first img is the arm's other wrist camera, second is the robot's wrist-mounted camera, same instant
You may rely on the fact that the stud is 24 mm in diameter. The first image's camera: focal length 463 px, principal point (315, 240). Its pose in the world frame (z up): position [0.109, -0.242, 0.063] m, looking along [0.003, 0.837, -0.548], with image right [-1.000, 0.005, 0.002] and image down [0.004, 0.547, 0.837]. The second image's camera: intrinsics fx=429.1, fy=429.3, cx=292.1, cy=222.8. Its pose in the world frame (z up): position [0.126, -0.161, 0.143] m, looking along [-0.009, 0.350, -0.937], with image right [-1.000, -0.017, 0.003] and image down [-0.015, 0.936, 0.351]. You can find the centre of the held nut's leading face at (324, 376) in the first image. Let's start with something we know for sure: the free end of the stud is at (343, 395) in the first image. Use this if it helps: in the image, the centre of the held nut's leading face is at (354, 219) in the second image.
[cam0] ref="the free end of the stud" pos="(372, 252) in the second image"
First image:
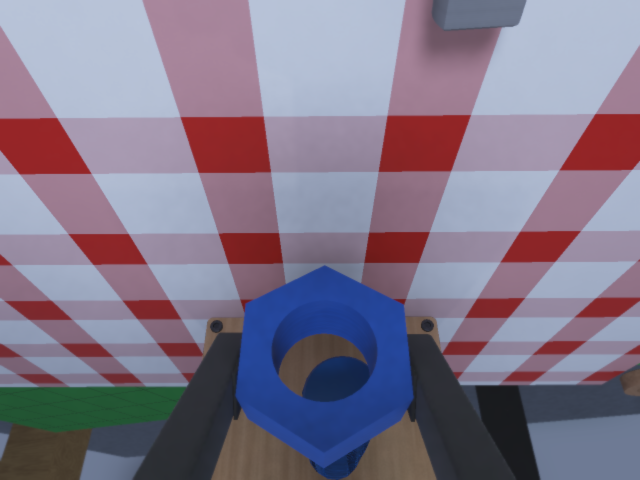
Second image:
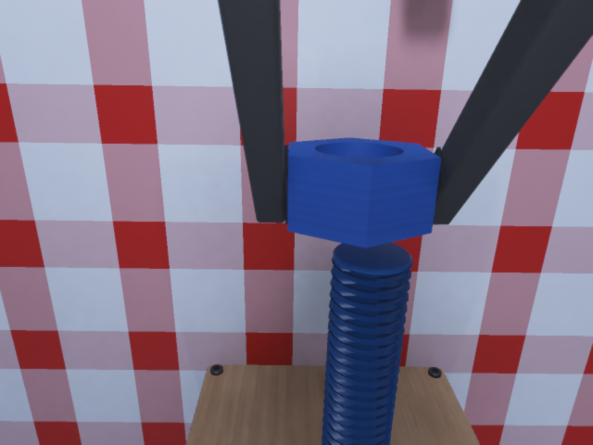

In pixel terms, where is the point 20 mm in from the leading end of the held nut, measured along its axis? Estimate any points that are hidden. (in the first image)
(324, 348)
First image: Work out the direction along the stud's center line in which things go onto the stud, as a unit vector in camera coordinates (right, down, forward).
[0.00, 0.55, 0.84]
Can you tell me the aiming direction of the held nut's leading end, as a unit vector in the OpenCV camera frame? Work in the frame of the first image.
[0.01, 0.56, 0.83]
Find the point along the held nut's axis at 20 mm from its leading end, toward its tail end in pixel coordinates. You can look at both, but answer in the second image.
(358, 150)
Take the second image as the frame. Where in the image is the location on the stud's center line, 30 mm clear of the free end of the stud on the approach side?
(381, 151)
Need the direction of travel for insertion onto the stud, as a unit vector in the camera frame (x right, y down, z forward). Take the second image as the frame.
[-0.02, 0.94, 0.35]
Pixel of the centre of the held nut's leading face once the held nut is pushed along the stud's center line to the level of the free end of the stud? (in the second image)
(352, 249)
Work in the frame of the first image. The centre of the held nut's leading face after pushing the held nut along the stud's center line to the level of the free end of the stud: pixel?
(323, 386)
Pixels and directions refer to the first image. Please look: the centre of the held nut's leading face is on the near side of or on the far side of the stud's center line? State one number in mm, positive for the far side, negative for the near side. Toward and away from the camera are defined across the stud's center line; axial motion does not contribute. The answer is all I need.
1.7
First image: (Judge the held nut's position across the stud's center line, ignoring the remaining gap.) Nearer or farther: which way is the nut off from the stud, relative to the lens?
Farther
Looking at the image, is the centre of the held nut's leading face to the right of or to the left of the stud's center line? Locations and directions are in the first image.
Left
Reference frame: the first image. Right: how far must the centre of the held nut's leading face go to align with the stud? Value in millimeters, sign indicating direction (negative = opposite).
5.8
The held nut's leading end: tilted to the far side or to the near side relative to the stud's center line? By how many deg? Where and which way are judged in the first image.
Near side, 1 deg
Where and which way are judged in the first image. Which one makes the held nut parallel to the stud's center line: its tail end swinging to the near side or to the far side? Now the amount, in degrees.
Near side, 1 deg
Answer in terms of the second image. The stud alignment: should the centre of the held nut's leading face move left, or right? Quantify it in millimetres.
Right, 5.9 mm
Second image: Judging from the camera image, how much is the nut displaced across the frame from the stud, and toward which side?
5.9 mm toward the left
